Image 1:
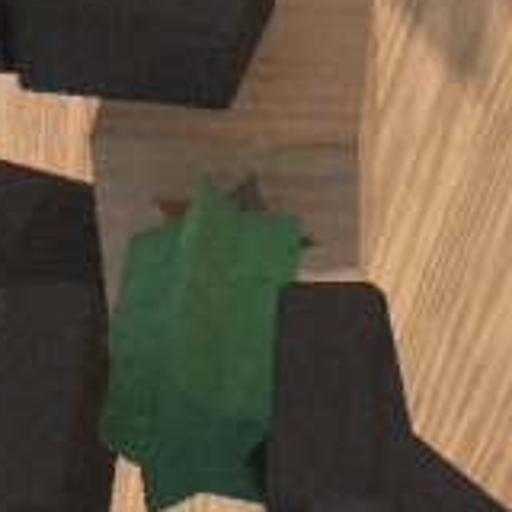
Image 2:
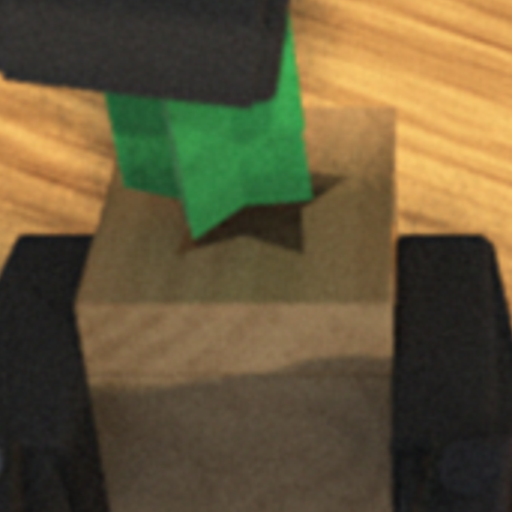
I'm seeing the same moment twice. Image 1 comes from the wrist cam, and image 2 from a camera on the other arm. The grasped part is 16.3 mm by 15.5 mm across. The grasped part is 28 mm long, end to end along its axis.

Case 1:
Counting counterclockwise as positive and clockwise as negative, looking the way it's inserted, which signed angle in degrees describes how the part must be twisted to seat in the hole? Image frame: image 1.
-25.3°
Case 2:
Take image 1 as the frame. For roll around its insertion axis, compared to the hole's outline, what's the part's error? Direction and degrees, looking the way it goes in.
Counterclockwise 25.3°
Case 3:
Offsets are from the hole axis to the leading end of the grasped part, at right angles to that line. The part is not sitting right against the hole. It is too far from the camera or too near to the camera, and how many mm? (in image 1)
Too near to the camera, by 2 mm.
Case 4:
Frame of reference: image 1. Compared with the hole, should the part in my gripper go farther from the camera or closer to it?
It should go farther from the camera.
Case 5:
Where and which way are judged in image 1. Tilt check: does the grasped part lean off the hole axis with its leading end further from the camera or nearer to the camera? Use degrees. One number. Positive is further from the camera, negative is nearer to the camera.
4.7
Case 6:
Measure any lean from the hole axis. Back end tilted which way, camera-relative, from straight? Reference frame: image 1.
Toward the camera.
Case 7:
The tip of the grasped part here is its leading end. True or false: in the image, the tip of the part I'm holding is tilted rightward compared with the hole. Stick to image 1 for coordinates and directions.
False
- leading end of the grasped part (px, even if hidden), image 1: (221, 244)
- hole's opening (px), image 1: (229, 241)
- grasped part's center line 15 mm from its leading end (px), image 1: (206, 347)
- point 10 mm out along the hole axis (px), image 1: (216, 312)
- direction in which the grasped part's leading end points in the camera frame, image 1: [-0.02, -0.44, 0.90]
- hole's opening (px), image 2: (249, 197)
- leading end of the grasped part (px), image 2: (227, 178)
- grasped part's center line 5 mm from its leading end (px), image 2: (218, 129)
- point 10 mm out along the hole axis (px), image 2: (241, 102)
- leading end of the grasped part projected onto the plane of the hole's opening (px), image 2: (229, 200)
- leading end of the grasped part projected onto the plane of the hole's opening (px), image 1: (224, 227)
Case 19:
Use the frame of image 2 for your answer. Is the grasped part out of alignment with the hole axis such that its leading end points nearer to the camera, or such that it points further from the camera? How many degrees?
3.4 degrees nearer
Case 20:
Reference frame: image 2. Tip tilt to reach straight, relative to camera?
3.4° away from the camera.
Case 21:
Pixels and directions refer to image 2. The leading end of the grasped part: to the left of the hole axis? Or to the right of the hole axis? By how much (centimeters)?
0.2 cm left
